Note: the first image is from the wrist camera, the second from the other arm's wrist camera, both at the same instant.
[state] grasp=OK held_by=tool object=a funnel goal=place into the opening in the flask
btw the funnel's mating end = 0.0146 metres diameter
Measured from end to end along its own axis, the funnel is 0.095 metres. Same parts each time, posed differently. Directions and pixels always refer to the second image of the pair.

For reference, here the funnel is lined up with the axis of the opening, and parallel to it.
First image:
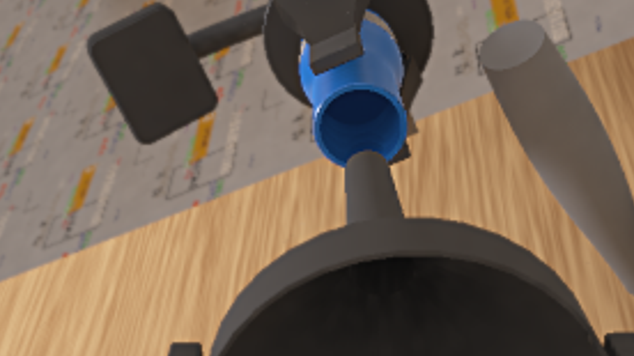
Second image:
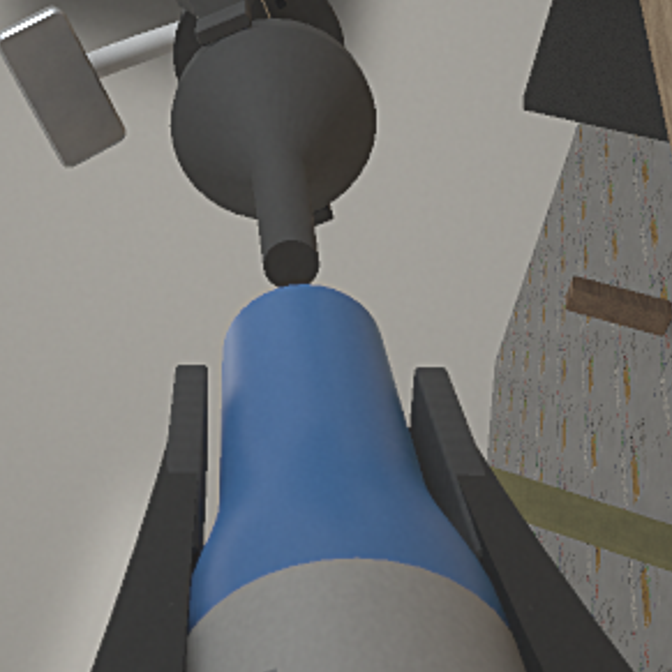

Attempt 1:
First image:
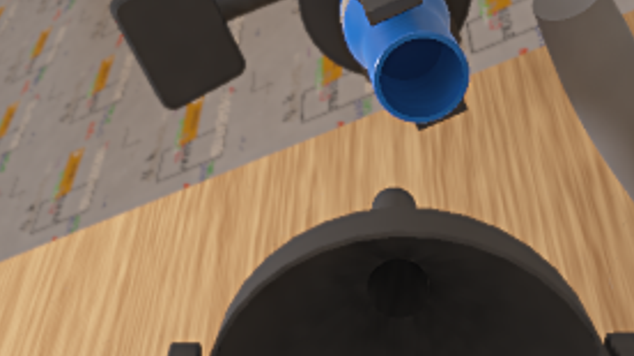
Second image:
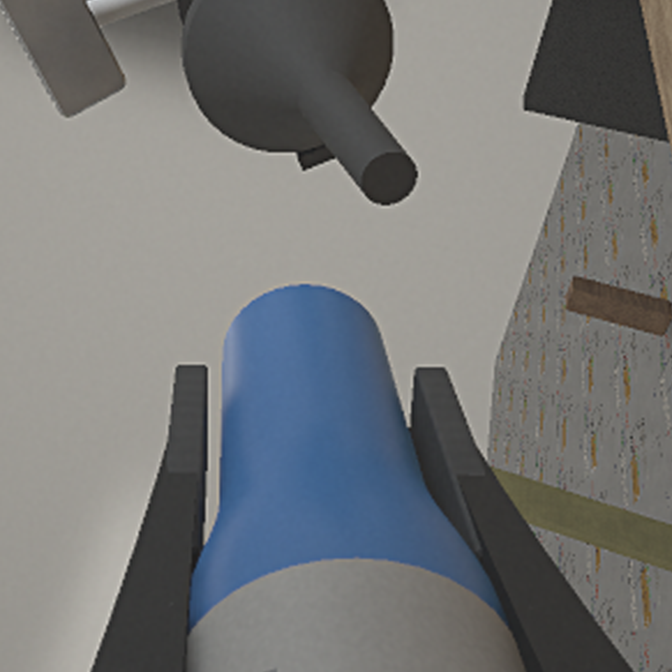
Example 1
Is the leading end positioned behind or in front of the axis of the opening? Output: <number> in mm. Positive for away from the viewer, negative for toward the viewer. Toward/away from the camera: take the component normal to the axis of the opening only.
-14.2

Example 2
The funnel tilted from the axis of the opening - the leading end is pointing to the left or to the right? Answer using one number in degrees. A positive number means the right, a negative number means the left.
9
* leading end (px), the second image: (389, 178)

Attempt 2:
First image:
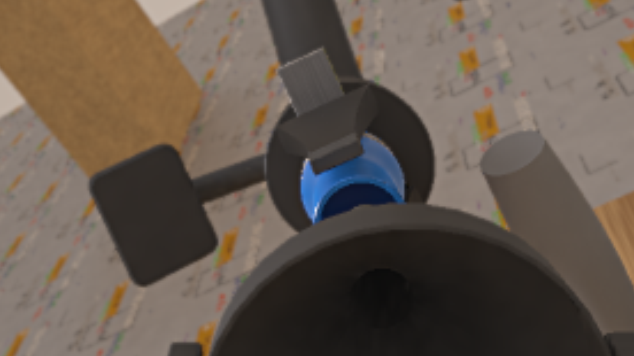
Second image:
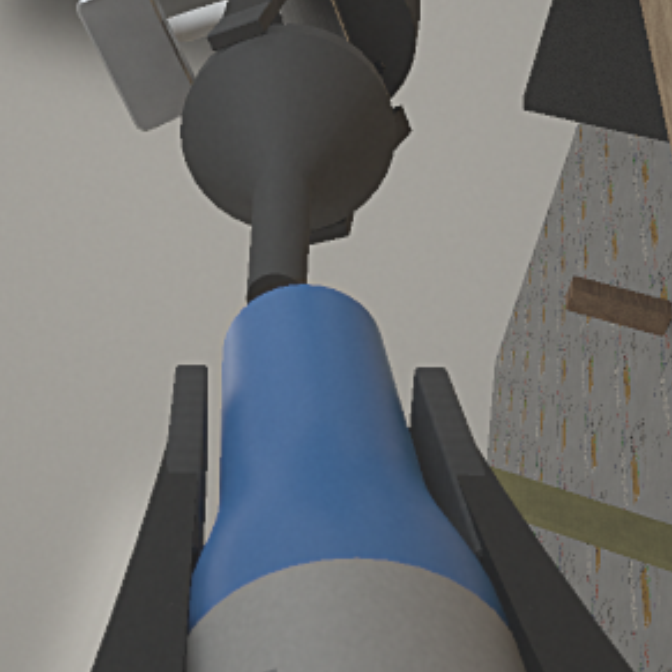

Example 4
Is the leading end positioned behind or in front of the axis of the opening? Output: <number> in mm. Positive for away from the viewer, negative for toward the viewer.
1.2

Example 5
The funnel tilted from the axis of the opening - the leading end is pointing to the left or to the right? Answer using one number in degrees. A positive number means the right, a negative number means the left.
-5
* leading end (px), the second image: (276, 299)

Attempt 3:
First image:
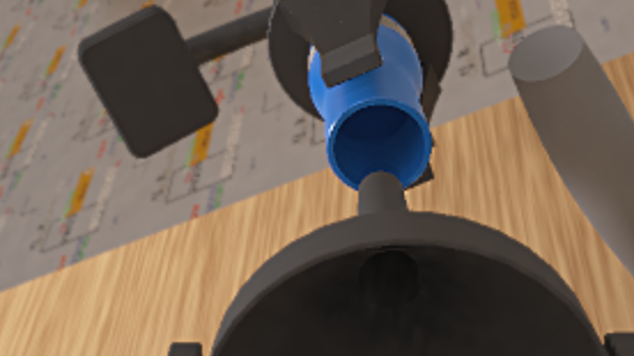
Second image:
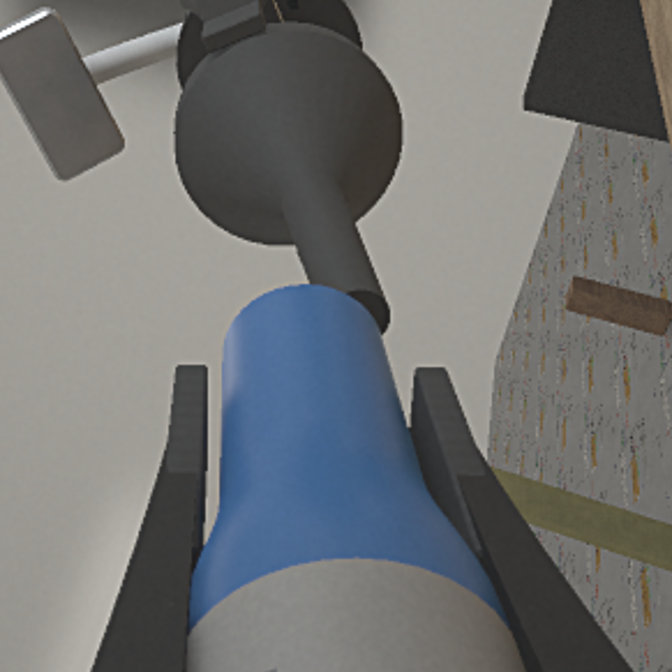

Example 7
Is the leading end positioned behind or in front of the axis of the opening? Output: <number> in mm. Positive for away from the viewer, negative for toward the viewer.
-2.1

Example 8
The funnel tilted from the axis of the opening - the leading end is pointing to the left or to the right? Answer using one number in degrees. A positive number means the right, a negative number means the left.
4
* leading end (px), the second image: (358, 319)

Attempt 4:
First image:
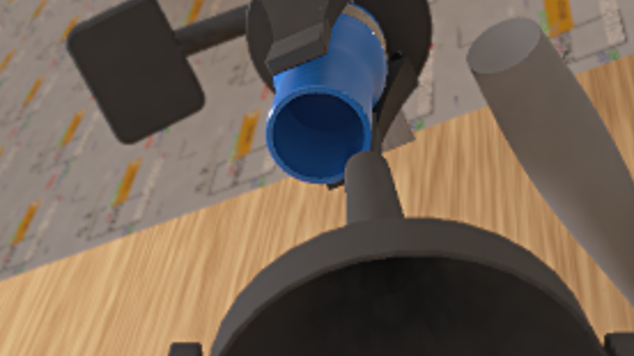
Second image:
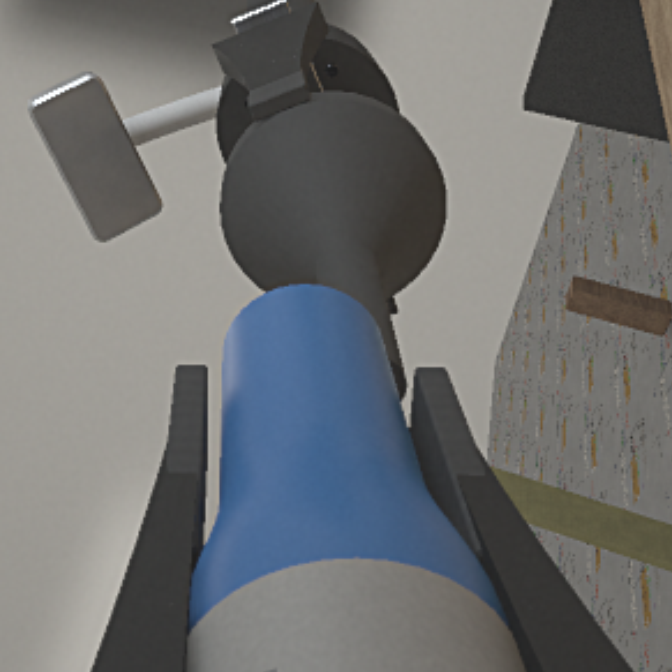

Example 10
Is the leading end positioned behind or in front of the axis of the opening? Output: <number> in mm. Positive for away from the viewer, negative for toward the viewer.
10.6

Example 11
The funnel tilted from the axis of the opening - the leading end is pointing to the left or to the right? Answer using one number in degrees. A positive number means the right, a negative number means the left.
-1
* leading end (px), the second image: (374, 386)

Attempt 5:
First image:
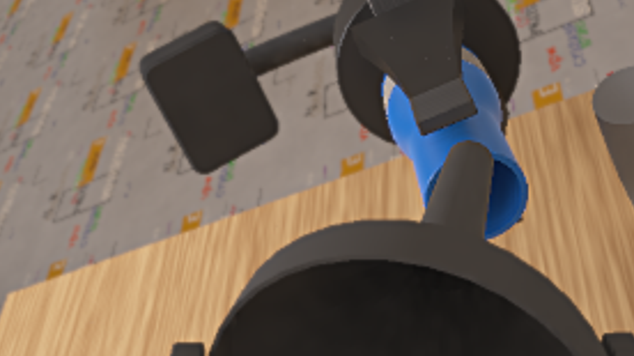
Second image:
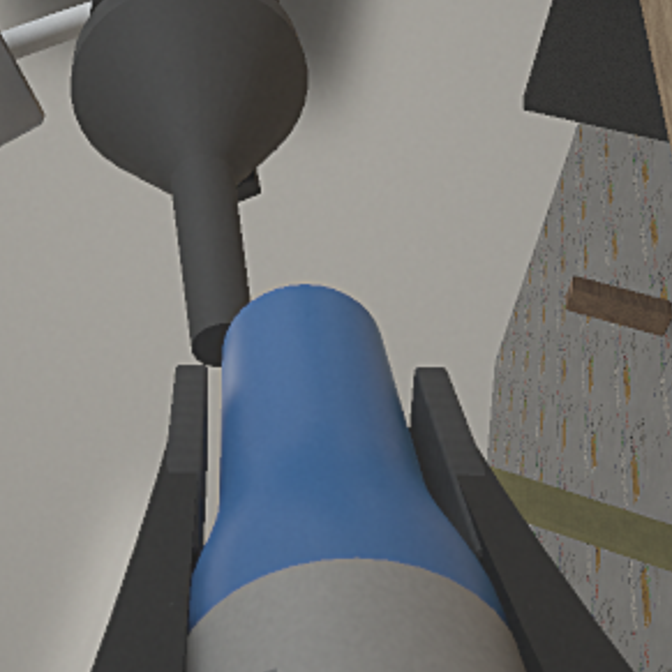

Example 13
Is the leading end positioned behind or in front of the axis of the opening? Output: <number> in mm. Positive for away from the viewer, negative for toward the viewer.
1.4

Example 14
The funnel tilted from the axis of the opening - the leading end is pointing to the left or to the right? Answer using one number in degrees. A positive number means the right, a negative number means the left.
6
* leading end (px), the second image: (223, 345)
